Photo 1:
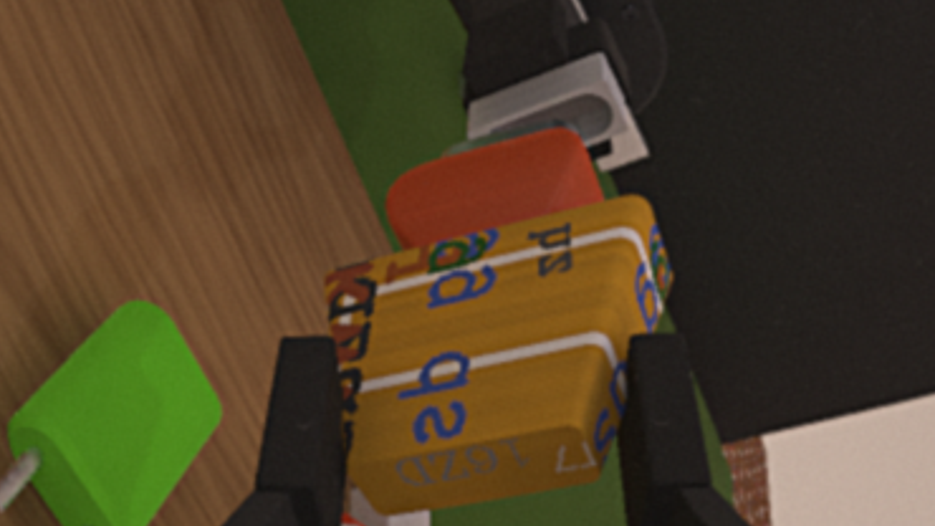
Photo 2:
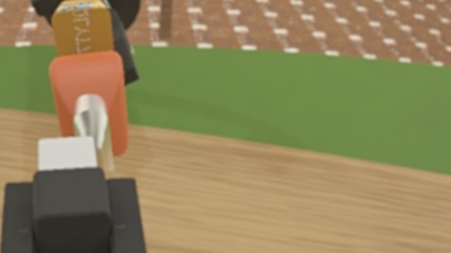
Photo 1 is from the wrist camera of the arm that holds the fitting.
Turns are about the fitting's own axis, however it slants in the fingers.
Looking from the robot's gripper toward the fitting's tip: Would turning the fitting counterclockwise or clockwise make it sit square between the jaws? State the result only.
Clockwise
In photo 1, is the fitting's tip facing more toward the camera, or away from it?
Away
